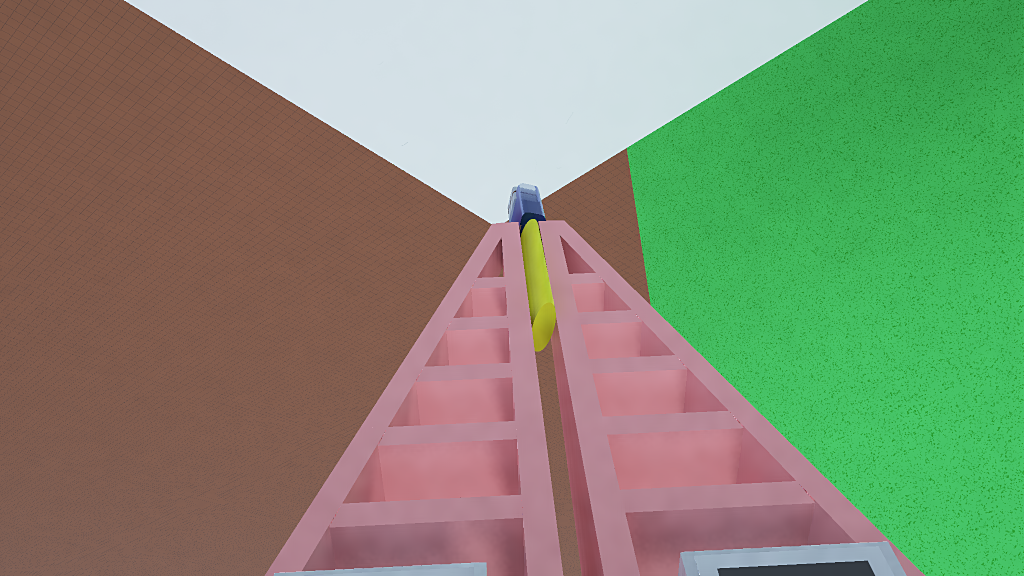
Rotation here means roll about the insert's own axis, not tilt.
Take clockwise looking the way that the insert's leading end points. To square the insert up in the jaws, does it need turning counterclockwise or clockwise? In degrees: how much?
Counterclockwise, 15°

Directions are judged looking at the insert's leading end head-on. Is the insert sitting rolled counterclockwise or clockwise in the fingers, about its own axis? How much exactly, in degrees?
Counterclockwise, 15°

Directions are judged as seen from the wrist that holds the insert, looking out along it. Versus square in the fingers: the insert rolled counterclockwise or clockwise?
Clockwise

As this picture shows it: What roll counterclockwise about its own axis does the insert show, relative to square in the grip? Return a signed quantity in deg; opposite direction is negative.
-15
